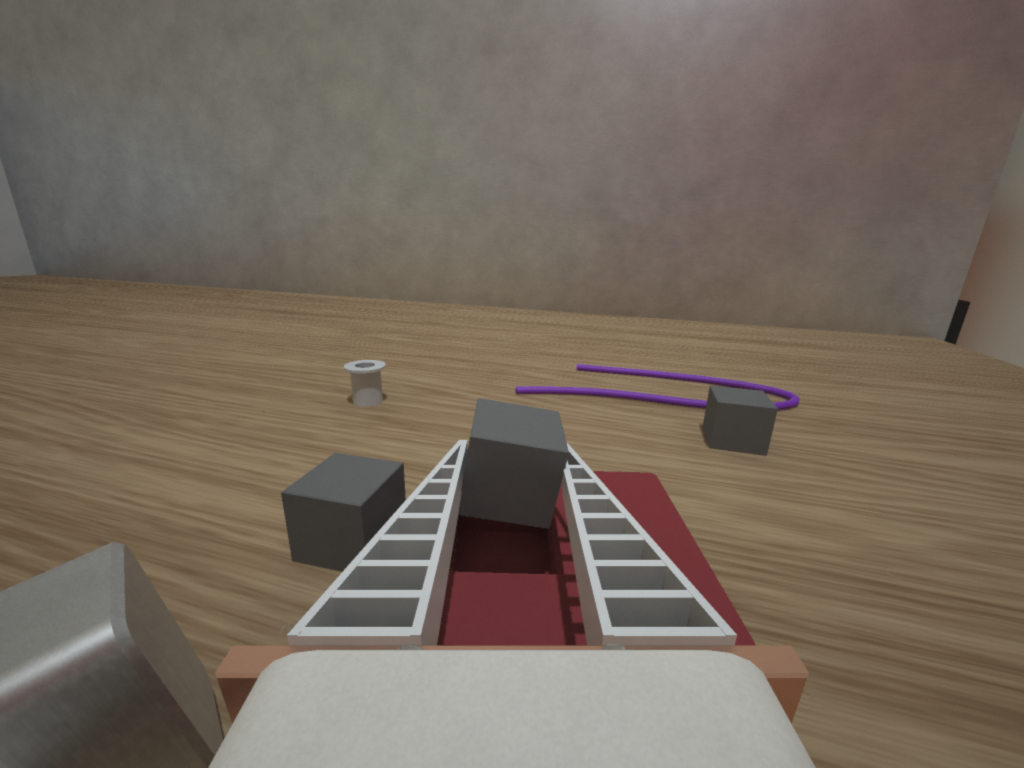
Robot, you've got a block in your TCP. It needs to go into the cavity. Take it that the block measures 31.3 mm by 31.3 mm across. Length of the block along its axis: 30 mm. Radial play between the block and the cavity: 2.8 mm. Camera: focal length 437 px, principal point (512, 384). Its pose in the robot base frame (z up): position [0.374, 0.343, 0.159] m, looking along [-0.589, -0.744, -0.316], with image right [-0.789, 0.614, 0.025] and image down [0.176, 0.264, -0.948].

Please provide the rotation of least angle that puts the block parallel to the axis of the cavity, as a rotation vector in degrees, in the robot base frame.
[7, 6, 0]
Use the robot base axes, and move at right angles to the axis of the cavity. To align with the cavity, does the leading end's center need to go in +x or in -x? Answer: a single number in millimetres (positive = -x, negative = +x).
-3.4
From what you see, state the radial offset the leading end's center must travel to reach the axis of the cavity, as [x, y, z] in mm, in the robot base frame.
[3.4, 3.9, 0.0]
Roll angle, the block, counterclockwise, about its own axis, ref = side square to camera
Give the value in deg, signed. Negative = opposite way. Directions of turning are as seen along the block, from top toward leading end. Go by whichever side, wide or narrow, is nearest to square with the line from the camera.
6
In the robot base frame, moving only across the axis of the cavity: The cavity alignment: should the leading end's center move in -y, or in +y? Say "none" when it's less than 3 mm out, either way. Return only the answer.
+y
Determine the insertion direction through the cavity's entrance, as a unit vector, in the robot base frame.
[0.00, 0.00, -1.00]
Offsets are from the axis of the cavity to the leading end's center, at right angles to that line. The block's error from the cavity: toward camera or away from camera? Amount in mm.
Away from camera, 5.1 mm.
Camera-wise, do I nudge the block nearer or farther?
nearer
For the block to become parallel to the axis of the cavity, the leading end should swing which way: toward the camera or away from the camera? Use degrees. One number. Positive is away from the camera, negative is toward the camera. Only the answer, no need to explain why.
-2
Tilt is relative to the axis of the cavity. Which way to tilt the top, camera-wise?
Away from the camera.
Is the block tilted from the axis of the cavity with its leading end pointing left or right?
Left
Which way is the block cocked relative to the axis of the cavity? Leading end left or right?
Left
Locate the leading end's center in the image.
(504, 495)
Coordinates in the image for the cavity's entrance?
(502, 532)
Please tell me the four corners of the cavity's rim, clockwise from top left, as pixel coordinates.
(458, 501), (549, 504), (557, 570), (443, 566)
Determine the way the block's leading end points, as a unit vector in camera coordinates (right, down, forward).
[-0.18, 0.92, 0.34]
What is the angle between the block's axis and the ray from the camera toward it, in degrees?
56 degrees
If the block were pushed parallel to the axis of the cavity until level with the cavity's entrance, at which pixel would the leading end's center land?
(503, 523)
